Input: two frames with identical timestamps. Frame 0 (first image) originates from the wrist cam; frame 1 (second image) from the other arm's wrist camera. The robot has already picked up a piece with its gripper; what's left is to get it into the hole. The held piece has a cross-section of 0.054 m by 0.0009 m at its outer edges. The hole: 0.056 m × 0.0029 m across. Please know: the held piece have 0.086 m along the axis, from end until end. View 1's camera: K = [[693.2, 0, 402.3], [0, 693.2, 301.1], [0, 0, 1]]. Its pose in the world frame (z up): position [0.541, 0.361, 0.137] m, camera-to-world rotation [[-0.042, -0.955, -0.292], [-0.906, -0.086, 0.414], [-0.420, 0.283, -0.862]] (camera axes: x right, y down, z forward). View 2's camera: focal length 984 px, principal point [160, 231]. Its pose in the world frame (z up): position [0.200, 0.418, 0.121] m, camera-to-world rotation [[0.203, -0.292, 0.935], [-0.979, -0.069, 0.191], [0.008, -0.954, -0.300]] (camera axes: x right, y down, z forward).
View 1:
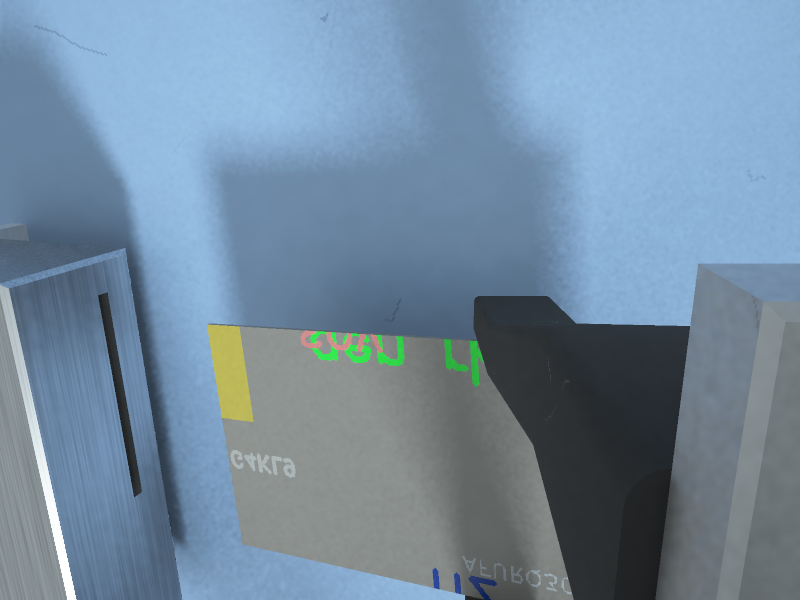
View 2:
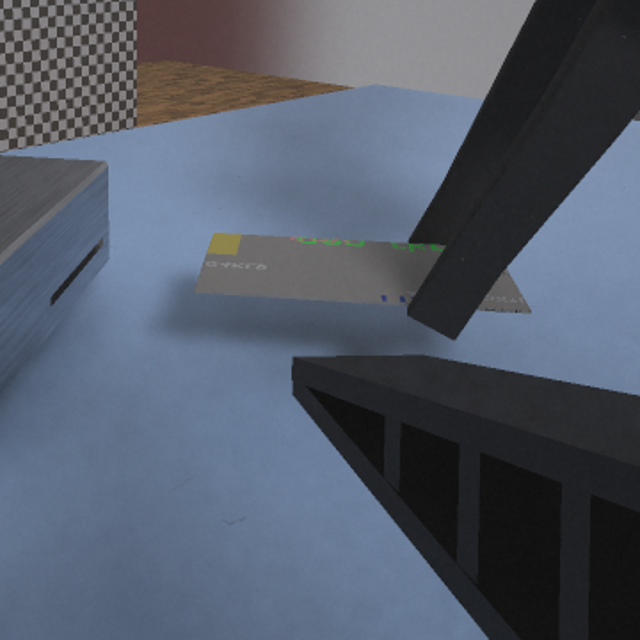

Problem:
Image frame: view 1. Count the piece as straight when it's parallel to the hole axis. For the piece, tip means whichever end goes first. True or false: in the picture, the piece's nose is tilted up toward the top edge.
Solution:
False
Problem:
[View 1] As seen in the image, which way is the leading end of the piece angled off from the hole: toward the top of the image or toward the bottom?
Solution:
bottom
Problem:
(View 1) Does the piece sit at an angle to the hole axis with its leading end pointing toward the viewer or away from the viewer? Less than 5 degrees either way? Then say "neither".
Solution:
neither
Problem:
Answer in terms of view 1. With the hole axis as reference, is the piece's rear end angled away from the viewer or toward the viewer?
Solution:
toward
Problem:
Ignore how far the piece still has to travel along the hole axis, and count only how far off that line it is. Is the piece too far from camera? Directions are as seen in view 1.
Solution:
No
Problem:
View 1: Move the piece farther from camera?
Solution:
Yes
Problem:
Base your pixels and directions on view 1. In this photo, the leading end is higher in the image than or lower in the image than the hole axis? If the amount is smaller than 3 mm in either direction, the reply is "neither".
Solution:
lower
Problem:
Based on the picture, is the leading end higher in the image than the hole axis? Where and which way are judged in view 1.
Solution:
no
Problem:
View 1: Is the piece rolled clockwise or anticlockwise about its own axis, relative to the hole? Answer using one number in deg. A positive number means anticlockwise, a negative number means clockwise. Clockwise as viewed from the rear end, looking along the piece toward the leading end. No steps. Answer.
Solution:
-1
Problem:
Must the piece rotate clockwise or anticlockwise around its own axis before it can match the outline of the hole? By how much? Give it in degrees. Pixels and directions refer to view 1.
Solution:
1 degree anticlockwise
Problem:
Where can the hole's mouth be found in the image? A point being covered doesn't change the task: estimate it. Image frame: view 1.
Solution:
[121, 398]
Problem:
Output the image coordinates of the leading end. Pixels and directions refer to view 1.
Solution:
[226, 438]
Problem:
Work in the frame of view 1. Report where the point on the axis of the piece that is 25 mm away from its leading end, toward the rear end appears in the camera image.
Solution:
[320, 452]
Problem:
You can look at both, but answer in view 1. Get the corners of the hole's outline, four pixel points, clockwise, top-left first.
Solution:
[98, 295], [107, 292], [142, 491], [134, 497]
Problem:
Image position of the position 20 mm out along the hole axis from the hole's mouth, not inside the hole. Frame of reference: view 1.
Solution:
[181, 410]
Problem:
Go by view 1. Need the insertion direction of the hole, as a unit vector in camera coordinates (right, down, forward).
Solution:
[-0.91, -0.09, 0.41]
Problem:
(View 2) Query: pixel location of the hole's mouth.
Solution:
[79, 269]
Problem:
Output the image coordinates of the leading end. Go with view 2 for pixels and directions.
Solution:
[204, 260]
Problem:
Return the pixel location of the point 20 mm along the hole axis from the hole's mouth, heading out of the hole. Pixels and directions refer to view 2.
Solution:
[143, 274]
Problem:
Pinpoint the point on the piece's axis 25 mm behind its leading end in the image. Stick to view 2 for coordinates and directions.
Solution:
[291, 265]
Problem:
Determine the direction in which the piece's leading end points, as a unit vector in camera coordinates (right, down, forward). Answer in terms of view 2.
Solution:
[-0.99, -0.05, 0.14]
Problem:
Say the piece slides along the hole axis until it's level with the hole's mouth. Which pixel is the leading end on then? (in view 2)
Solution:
[77, 250]
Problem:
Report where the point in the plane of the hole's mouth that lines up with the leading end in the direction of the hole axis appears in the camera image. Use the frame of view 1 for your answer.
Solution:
[102, 412]
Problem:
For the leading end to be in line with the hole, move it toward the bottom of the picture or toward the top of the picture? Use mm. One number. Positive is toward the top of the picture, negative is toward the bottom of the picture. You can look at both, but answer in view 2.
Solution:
-5.5
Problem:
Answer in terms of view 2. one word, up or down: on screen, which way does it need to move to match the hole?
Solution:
down
